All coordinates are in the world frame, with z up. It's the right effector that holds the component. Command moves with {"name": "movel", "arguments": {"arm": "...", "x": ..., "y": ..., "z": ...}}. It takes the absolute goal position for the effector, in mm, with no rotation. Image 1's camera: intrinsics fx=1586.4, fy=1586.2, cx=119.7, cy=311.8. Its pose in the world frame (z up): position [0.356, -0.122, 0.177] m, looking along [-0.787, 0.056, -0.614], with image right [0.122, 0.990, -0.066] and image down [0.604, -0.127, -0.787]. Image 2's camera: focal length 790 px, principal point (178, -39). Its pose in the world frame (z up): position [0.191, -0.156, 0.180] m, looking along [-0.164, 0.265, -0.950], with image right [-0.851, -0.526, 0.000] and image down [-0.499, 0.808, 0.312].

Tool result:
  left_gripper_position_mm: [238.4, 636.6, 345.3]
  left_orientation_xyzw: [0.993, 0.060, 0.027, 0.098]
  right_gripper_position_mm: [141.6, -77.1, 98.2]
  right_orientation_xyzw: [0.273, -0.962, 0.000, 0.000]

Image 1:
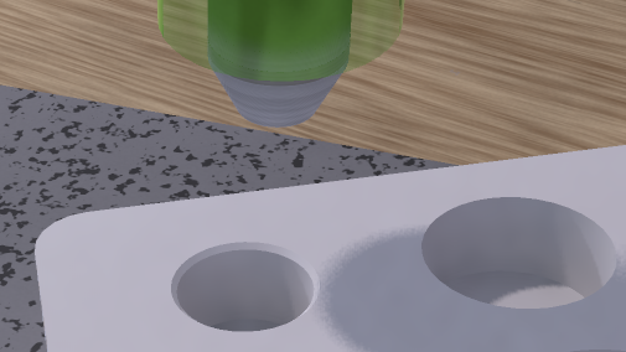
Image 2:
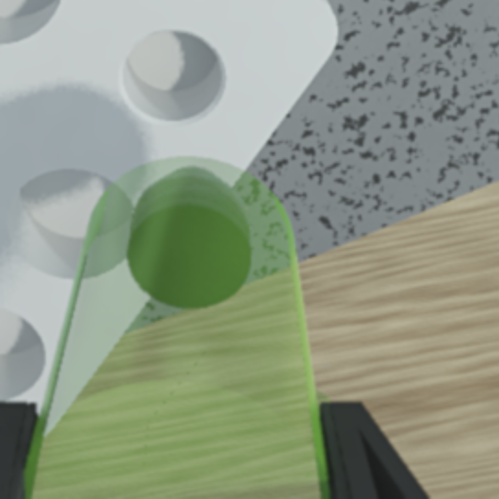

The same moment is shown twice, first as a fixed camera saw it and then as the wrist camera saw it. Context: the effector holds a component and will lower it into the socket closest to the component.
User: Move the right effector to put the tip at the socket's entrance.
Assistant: {"name": "movel", "arguments": {"arm": "right", "x": 151.1, "y": -84.5, "z": 70.3}}
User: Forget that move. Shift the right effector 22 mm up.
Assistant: {"name": "movel", "arguments": {"arm": "right", "x": 141.6, "y": -77.1, "z": 120.2}}
